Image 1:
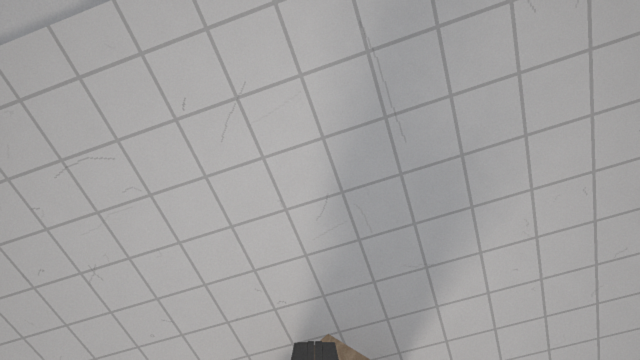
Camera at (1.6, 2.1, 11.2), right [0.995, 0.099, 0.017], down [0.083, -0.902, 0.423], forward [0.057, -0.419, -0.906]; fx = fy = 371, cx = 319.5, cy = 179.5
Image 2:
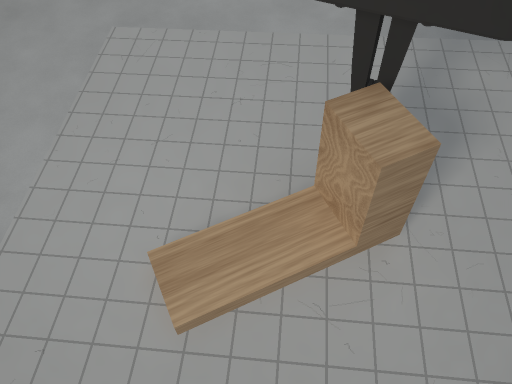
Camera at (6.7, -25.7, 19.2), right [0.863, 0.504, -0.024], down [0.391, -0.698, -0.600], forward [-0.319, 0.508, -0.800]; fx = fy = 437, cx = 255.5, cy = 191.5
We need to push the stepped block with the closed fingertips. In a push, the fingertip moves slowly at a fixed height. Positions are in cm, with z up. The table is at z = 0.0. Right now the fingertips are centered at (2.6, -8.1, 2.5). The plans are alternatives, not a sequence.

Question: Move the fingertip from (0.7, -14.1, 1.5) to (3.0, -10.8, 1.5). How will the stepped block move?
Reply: It slides, and turns clockwise by about 30° (seen from above).

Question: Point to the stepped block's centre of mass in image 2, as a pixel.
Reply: (329, 199)

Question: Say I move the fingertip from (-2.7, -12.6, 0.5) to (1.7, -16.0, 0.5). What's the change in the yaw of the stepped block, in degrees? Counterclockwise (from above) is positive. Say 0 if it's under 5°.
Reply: 31

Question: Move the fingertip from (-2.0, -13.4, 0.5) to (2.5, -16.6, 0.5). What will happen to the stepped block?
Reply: It slides, and turns counterclockwise by about 40° (seen from above).

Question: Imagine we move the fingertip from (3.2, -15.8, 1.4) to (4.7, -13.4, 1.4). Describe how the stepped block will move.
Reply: It slides, and turns counterclockwise by about 20° (seen from above).

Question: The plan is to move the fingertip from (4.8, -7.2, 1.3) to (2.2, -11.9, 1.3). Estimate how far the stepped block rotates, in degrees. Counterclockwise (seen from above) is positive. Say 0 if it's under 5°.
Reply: 20

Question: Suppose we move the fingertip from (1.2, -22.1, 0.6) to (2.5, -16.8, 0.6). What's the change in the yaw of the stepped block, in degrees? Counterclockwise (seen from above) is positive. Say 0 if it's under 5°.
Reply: -19

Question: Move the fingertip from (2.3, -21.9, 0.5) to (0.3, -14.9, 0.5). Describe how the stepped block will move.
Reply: It slides, and turns clockwise by about 45° (seen from above).

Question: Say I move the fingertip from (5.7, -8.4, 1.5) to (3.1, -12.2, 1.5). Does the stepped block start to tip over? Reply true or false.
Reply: false

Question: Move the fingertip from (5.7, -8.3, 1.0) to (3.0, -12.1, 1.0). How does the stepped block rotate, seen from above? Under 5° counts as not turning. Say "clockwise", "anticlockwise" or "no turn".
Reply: anticlockwise
